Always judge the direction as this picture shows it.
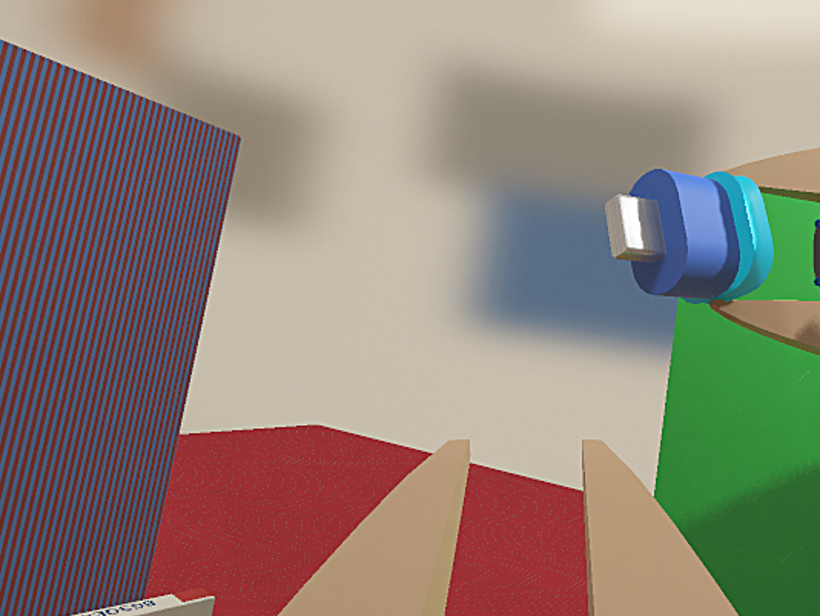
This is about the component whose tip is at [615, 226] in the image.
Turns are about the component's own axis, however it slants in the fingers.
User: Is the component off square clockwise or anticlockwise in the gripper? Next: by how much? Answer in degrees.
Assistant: anticlockwise, 18.2°
